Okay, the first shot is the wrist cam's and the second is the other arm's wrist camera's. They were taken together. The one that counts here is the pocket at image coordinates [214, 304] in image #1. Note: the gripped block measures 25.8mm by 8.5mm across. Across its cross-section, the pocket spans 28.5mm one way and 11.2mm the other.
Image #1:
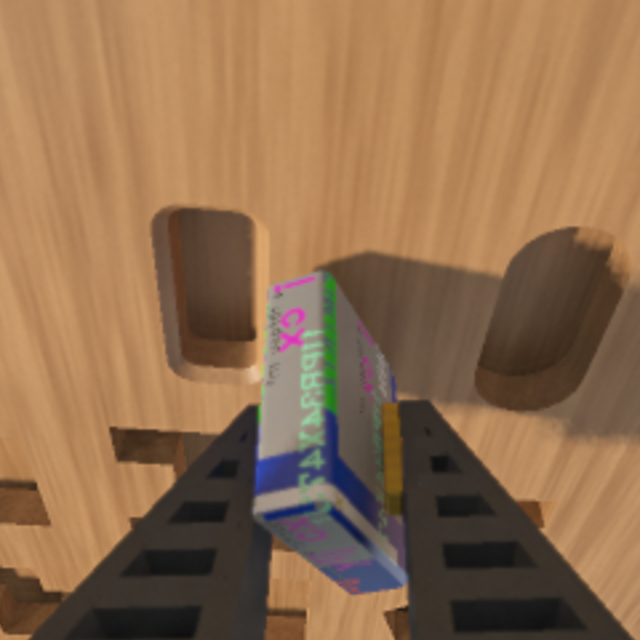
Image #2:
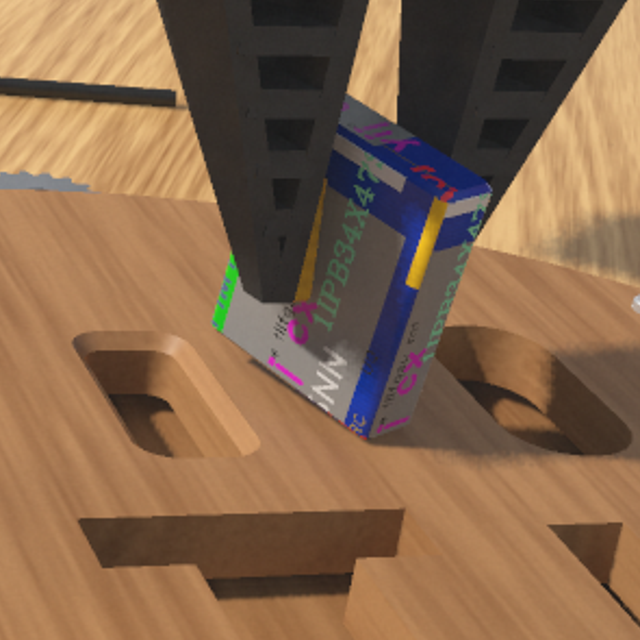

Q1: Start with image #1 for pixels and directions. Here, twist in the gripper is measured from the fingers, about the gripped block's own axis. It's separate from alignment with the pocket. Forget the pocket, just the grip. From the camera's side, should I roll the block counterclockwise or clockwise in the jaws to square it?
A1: clockwise
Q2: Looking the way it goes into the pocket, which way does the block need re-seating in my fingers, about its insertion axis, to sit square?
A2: Clockwise
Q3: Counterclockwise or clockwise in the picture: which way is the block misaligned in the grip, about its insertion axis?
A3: counterclockwise
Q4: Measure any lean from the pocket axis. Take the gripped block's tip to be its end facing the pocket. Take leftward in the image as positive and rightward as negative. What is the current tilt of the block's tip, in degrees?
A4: 4°
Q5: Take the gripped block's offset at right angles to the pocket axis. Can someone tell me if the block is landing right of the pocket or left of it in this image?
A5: It's landing right of it.
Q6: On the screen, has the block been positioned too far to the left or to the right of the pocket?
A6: It has been positioned too far to the right.
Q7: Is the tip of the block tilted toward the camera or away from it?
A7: toward
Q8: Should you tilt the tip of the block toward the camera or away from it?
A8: away
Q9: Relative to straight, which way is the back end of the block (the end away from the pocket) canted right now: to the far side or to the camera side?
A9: Far side
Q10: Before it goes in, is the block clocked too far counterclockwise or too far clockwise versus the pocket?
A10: counterclockwise
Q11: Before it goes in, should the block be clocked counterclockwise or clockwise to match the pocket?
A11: clockwise
